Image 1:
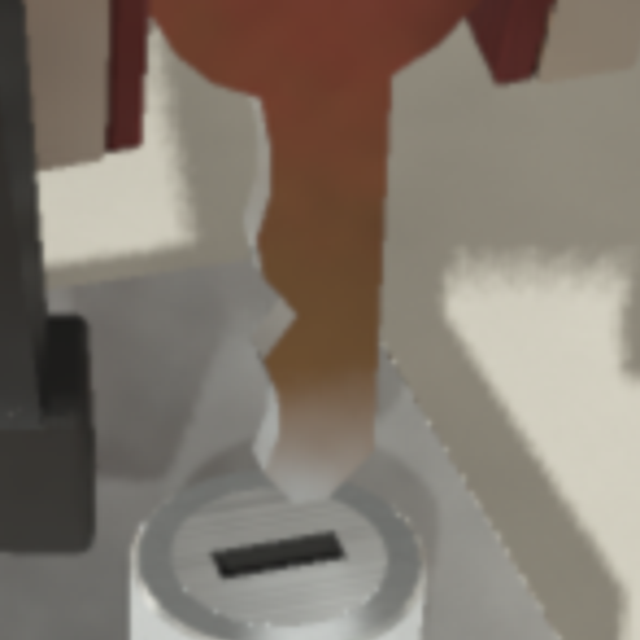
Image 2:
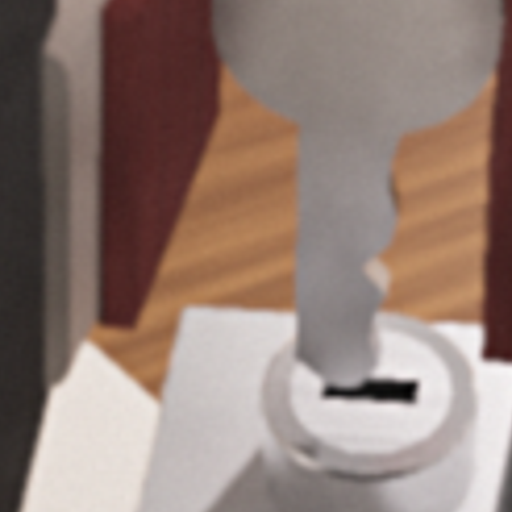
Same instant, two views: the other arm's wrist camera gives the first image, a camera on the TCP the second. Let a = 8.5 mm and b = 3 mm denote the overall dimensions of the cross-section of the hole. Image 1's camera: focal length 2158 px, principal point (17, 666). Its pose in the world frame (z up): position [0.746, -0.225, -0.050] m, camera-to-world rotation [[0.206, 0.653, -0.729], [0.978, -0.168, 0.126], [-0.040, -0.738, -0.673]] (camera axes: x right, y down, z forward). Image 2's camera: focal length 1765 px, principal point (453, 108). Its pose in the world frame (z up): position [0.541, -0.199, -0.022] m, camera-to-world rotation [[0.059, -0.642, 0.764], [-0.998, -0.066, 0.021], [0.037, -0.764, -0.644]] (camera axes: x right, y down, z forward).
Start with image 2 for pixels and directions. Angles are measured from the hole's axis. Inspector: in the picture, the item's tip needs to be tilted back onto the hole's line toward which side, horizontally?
Right

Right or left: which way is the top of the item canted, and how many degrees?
Right, 2 degrees

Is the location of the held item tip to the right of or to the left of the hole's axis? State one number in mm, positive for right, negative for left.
-2

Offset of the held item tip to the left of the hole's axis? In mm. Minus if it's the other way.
2

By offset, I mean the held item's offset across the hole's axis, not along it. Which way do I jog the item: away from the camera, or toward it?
away

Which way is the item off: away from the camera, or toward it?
toward
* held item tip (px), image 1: (306, 487)
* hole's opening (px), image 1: (278, 555)
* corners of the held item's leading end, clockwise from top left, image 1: (282, 479), (318, 472), (330, 496), (294, 503)
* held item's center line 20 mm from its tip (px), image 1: (312, 216)
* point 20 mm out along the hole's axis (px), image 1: (292, 290)
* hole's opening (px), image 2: (370, 389)
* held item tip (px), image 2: (342, 375)
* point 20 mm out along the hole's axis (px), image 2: (372, 224)
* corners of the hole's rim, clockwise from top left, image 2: (324, 373), (420, 379), (418, 406), (320, 399)
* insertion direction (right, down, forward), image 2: [-0.04, 0.76, 0.64]
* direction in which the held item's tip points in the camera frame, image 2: [-0.07, 0.76, 0.64]
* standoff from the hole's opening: 4 mm
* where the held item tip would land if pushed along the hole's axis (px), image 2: (342, 403)
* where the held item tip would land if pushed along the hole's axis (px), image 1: (303, 532)
